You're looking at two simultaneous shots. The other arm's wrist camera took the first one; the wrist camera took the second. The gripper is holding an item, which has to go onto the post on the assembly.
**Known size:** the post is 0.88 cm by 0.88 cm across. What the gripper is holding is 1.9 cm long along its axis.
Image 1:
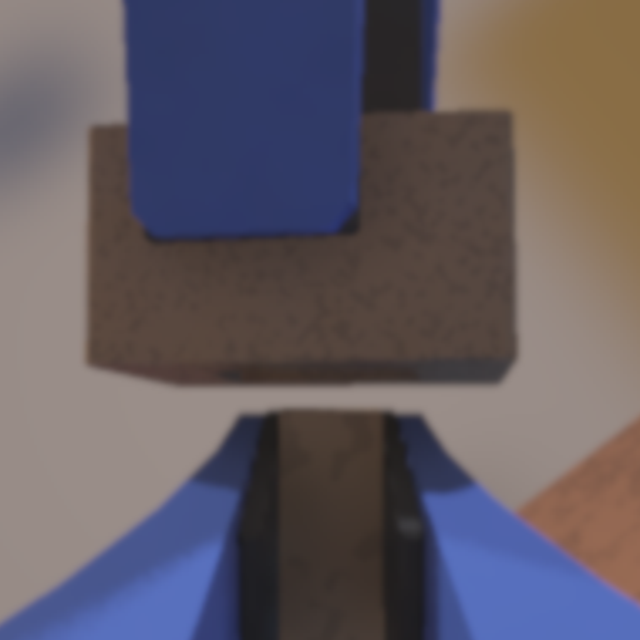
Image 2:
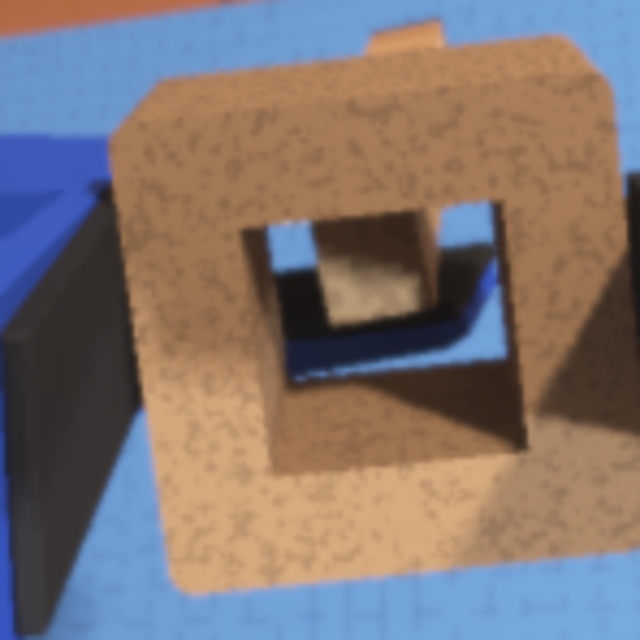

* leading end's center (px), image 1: x=319, y=376
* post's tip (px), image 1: x=330, y=408
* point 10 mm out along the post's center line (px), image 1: x=329, y=296
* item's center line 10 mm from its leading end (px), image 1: x=319, y=268
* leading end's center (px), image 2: x=384, y=262
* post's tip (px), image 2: x=372, y=266
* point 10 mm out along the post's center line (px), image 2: x=364, y=304
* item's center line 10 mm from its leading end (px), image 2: x=384, y=299
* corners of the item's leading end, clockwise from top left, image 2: x=147, y=79, x=574, y=31, x=613, y=439, x=203, y=481
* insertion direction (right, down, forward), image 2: [0.08, -0.16, 0.98]
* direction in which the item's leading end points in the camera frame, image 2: [0.03, -0.15, 0.99]
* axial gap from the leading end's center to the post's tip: 3 mm
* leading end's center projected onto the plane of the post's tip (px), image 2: x=385, y=252
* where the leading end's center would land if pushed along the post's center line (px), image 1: x=319, y=407
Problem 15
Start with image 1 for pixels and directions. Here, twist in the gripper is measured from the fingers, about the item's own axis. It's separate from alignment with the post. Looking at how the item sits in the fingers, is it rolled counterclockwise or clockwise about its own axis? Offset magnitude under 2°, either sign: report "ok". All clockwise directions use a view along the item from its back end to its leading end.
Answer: counterclockwise
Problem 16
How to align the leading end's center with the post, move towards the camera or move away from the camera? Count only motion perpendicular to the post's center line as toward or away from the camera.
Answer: towards
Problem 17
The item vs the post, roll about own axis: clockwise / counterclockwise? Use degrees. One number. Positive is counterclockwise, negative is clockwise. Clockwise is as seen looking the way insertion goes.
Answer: -6
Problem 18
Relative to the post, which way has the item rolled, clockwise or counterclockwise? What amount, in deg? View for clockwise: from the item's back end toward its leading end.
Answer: 6° clockwise
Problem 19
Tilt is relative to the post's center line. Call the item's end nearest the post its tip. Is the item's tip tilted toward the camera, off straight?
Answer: Yes.
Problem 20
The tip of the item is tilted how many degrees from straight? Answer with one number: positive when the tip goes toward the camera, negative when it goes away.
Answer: +3°
